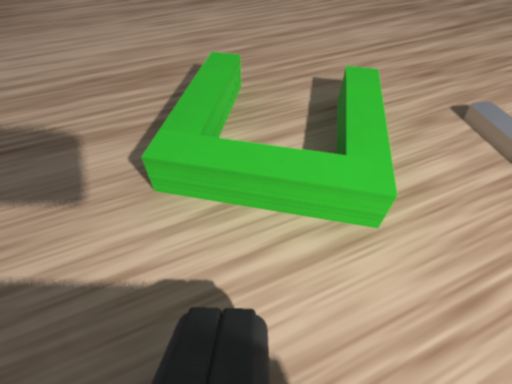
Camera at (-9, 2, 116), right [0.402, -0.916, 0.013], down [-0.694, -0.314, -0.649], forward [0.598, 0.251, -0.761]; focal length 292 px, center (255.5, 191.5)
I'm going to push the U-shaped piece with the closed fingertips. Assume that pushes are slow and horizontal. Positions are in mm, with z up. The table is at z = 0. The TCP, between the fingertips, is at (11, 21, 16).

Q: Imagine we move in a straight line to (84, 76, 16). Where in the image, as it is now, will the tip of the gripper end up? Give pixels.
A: (195, 147)

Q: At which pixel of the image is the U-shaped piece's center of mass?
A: (276, 134)

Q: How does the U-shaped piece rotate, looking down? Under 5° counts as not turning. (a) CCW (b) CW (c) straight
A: b

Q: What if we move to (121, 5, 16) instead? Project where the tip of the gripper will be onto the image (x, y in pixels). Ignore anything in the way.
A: (347, 143)

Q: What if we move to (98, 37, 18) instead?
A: (275, 148)
